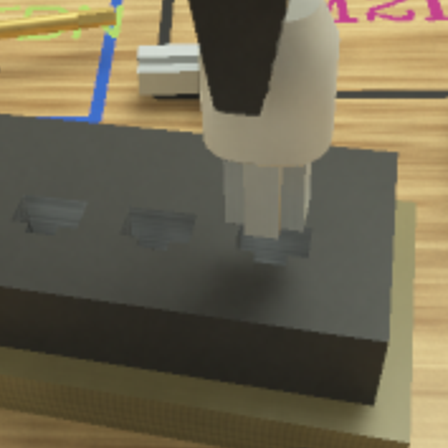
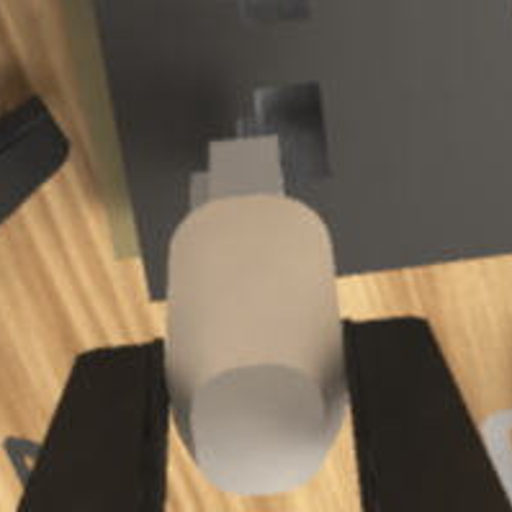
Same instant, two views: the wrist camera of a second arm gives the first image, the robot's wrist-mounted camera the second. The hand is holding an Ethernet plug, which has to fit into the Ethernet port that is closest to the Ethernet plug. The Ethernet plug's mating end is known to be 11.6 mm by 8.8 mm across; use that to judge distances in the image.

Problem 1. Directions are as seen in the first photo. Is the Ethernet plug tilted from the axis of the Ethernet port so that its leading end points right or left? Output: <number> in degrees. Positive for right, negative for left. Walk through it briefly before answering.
Leading end at (267, 213)
20 mm back along its center line: (268, 105)
If it were straight, that would be at (273, 106)
The difference has a component of 5.7 px left
At about 7.45 px/mm, that's 5.7 / 7.45 = 0.8 mm
Its back end leans asin(0.8 / 20) = 2° that way, so its leading end points right
Answer: 2
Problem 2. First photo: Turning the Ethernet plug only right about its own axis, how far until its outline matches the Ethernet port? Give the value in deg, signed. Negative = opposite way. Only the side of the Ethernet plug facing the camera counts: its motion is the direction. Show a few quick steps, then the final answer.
Across its leading end, its midline runs from (230, 208) to (306, 217)
Matched to the Ethernet port, that would run from (229, 209) to (306, 216)
So it's rolled about 2° left
Answer: 2
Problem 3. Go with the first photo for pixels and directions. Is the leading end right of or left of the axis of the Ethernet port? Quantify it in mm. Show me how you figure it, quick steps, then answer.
Leading end at (267, 213), Ethernet port at (273, 238)
Gap along the axis ≈ 10.1 mm
Pushed straight in, it lands at (265, 258)
Its miss has a component of 7.4 px left
Scale that way ≈ 6.23 px/mm
Offset = 7.4 / 6.23 = 1.2 mm
Answer: left, 1.2 mm
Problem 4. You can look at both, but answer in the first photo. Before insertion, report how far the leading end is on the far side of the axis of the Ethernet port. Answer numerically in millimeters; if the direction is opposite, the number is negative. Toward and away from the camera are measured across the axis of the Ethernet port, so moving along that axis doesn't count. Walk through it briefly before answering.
The first photo: leading end at (267, 213), Ethernet port at (273, 238)
The second photo: leading end at (249, 188), Ethernet port at (292, 134)
Let g be the gap along the axis, d the offset away from the first photo's camera, and s the offset to the right in the first photo
s ≈ -1.2 mm
In the first photo it looks 3.8 mm out along the axis: 0.7 g + 0.71 d = 3.8
In the second photo it looks -4.7 mm across the axis (right is positive): 0.99 d + 0.14 s = -4.7
Solving: g = 10.1 mm, d = -4.6 mm
Answer: -4.6
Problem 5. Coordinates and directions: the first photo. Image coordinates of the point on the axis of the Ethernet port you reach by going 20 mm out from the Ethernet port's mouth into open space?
(280, 143)
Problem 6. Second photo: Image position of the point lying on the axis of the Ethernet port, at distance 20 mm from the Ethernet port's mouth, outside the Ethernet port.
(302, 248)
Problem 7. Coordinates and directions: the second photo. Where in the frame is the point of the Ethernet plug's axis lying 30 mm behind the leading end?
(257, 382)
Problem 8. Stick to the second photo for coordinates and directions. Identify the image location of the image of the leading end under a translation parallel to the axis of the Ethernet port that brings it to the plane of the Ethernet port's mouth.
(247, 134)
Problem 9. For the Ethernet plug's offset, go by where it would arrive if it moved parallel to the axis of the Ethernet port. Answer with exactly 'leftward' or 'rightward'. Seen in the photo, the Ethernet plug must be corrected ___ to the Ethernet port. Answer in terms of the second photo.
rightward
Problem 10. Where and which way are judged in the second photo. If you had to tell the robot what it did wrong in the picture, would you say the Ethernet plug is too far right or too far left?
I'd say it's too far left.
